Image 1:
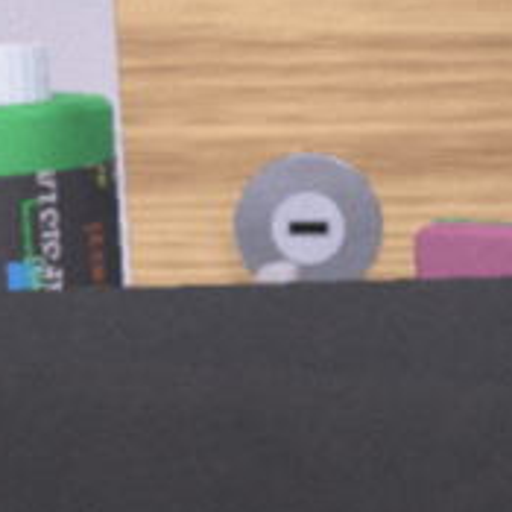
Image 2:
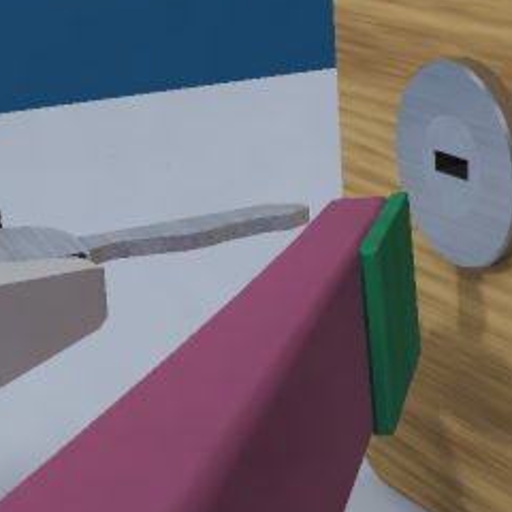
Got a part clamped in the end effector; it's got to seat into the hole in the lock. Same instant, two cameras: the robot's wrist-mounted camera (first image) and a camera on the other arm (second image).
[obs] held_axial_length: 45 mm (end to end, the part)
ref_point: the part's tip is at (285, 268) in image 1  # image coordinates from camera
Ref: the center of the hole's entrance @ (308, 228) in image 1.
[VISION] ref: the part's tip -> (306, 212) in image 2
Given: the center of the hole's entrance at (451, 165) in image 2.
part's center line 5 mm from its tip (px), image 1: (281, 275)
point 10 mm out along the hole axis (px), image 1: (306, 239)
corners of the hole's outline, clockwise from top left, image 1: (287, 221), (328, 220), (328, 235), (287, 236)
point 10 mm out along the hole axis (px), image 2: (379, 181)
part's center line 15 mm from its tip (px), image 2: (176, 236)
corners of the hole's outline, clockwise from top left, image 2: (434, 149), (468, 160), (468, 181), (435, 170)
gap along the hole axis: 17.9 mm
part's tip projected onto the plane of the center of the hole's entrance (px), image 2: (437, 182)
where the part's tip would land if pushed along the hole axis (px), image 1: (290, 244)
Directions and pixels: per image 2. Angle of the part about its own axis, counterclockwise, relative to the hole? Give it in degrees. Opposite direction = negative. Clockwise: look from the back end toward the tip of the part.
0
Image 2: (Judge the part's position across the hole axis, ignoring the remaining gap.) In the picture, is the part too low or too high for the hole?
It's too low in the picture.
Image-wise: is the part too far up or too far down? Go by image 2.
Too far down
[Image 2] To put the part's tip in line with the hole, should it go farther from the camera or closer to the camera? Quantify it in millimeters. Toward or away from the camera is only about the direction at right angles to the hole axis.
3.8 mm closer
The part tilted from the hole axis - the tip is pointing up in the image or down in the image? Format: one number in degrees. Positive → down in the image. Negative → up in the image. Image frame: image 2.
2
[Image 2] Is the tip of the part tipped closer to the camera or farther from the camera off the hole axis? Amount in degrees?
5 degrees closer
